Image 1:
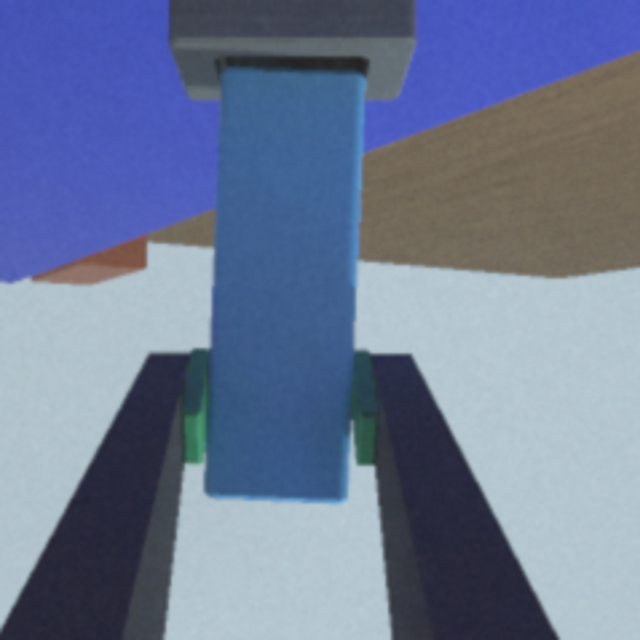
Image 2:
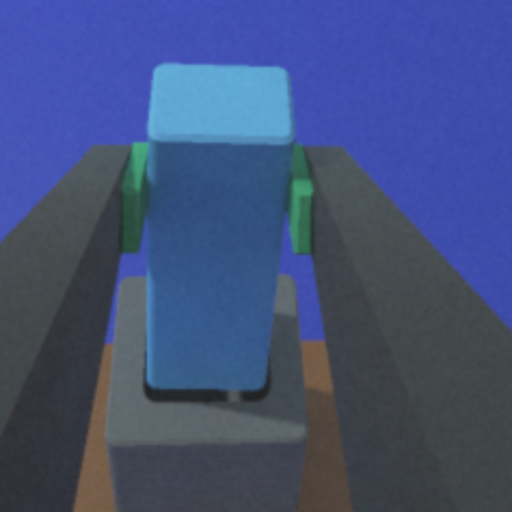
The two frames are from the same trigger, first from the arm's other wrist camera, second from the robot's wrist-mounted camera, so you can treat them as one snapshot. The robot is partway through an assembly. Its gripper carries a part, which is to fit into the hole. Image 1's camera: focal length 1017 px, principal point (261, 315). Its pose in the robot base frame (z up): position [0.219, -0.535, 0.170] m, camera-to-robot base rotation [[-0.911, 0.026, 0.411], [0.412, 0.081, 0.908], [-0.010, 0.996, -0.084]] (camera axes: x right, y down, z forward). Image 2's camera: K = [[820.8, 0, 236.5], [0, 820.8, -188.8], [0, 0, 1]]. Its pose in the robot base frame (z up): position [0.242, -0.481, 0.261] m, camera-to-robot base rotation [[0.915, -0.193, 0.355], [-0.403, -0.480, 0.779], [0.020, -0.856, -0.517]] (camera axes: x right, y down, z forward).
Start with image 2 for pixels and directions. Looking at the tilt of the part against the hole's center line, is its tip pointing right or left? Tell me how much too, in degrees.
left, 2 deg
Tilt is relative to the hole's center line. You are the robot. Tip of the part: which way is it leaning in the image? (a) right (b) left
b
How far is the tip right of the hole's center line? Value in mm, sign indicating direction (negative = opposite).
-0.1
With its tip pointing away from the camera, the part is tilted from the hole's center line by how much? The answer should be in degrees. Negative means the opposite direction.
-4
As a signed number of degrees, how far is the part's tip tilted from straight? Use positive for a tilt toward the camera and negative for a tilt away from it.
+4°
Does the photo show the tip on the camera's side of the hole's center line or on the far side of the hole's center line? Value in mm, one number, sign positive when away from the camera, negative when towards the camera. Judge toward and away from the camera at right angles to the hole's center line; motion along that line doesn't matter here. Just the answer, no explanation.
0.2
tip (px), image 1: (293, 80)
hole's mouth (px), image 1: (292, 74)
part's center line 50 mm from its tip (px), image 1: (275, 489)
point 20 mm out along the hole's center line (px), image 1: (291, 235)
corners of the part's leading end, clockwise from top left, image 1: (226, 66), (361, 71), (354, 93), (230, 88)
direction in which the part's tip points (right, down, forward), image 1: [0.04, -1.00, 0.02]
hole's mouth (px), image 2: (207, 351)
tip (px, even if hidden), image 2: (206, 347)
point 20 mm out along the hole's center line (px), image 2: (207, 275)
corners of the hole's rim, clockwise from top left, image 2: (148, 306), (267, 304), (272, 401), (141, 403)
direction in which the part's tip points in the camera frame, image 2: [-0.05, 0.89, 0.46]
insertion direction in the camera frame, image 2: [-0.02, 0.86, 0.52]
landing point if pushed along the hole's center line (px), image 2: (206, 350)
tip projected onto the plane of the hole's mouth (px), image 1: (293, 74)
